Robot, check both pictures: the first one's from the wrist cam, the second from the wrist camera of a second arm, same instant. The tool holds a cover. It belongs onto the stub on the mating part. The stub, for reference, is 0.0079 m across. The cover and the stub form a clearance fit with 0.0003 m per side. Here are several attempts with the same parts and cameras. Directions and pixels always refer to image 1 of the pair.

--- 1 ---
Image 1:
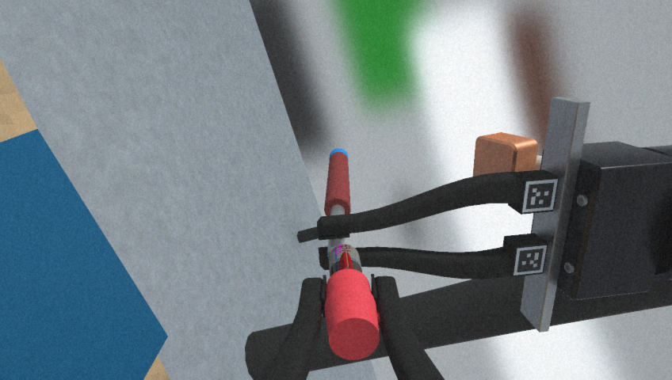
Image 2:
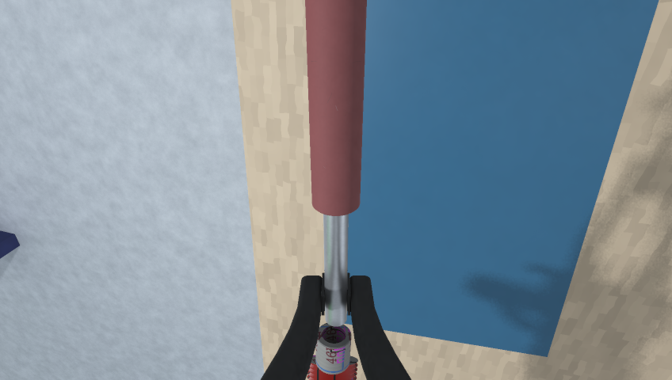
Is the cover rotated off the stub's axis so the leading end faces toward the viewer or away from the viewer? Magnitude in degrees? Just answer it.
Away, 2.2°
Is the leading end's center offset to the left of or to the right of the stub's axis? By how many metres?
Right, 0.0033 m
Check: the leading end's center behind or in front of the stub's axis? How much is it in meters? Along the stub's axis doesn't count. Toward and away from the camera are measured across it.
In front, 0.0009 m
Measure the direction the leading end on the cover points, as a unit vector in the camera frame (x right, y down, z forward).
[-0.04, -0.31, 0.95]

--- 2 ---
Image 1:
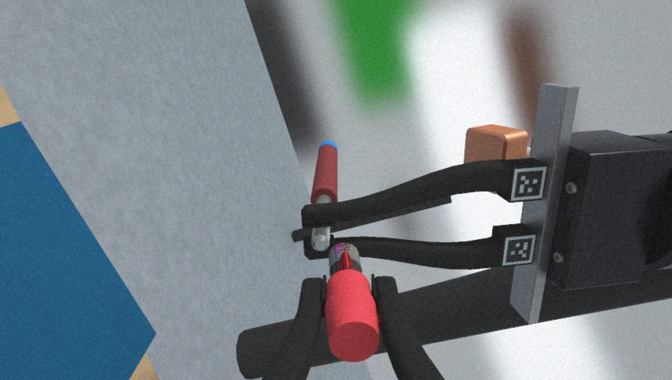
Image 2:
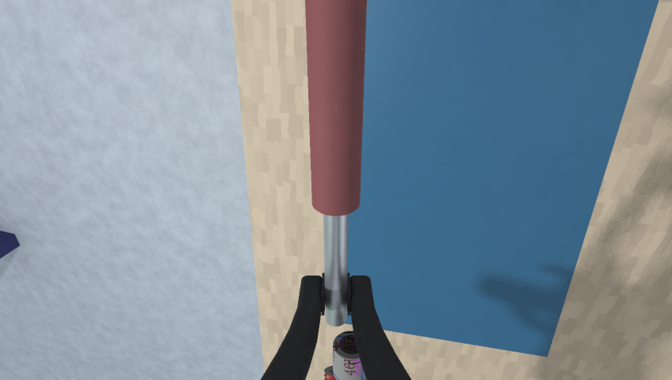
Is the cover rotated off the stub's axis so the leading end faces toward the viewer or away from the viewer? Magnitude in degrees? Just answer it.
0.0°
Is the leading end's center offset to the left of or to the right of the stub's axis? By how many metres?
Right, 0.0100 m
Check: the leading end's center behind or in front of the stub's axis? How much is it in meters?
Behind, 0.0047 m
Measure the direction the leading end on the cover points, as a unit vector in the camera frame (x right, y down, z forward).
[-0.04, -0.35, 0.94]

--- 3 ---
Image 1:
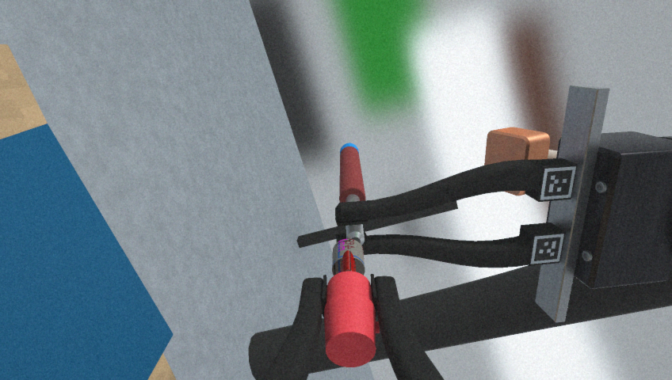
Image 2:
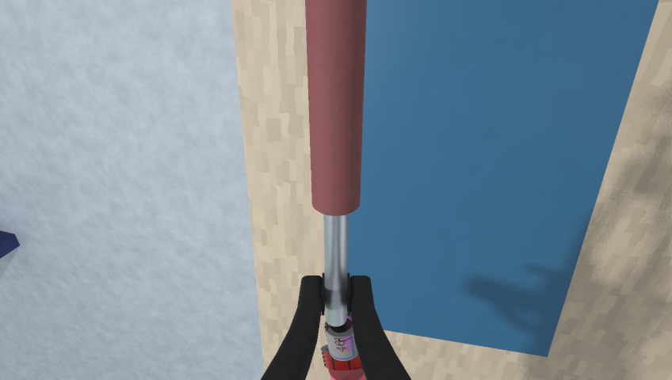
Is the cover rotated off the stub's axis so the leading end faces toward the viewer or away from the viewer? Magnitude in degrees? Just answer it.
Toward, 7.2°
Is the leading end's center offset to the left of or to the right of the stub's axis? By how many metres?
Left, 0.0034 m
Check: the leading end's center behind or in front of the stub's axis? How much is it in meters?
Behind, 0.0018 m
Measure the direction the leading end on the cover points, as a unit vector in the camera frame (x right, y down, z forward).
[0.01, -0.45, 0.89]

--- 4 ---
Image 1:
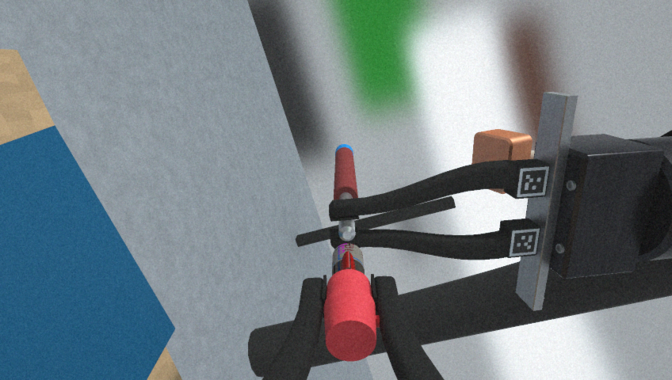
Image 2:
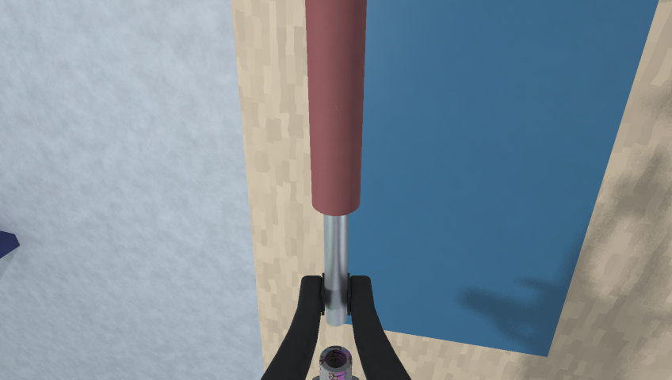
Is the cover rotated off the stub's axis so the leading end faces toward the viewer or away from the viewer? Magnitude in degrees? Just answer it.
0.0°
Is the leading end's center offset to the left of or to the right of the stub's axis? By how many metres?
Left, 0.0001 m
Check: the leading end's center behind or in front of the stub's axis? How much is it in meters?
In front, 0.0001 m
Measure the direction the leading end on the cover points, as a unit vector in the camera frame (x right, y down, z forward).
[0.01, -0.34, 0.94]

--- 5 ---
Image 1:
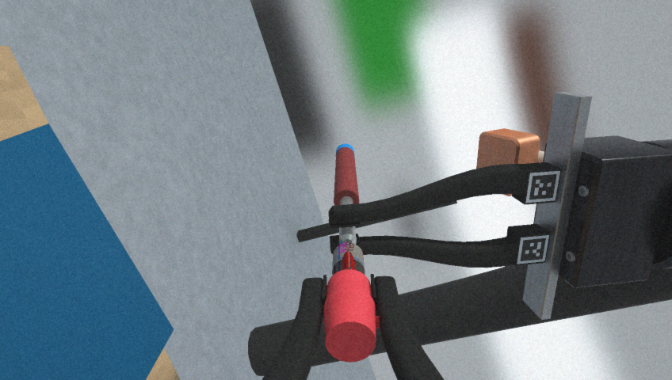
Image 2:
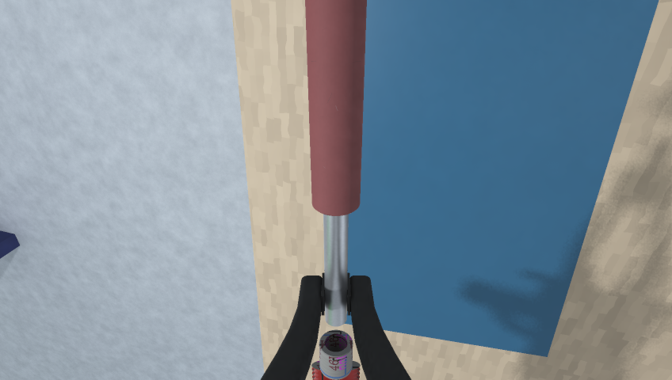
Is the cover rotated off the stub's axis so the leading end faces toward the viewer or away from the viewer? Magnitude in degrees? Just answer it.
0.0°
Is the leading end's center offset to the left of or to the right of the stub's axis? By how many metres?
0.0000 m
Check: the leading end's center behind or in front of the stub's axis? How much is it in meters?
0.0000 m
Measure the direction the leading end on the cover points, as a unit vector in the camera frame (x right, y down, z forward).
[0.01, -0.35, 0.94]

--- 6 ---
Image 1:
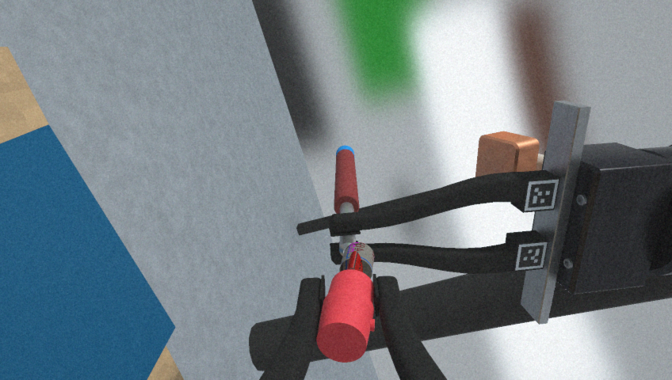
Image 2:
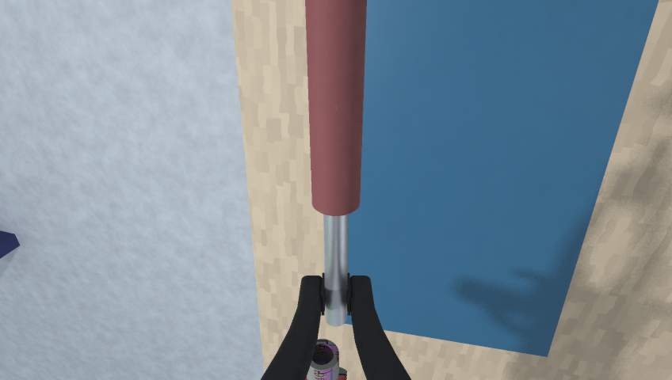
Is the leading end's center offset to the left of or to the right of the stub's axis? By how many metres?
Right, 0.0048 m
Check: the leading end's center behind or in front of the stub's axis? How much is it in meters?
In front, 0.0051 m
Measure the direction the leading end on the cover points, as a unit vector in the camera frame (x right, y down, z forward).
[0.16, -0.37, 0.92]
